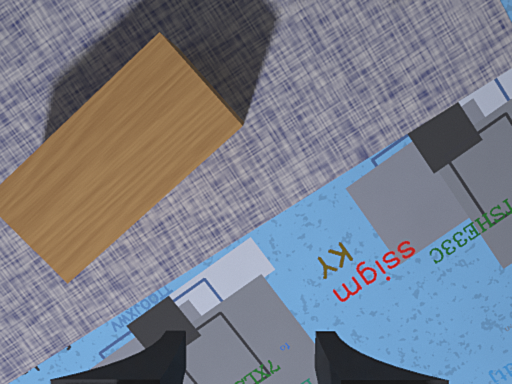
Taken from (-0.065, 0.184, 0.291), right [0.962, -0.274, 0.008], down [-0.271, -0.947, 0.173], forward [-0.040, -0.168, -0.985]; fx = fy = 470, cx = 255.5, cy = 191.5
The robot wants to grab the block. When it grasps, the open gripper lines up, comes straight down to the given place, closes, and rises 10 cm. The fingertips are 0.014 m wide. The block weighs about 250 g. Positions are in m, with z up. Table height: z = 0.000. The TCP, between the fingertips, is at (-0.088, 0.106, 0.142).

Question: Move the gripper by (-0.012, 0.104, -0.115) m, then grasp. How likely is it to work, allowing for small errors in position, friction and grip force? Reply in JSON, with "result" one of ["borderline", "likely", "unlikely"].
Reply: {"result": "unlikely"}

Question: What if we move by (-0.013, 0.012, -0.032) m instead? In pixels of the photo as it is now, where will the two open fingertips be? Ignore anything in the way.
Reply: (158, 289) and (266, 290)

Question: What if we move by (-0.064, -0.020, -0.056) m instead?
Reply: (85, 360) and (178, 360)
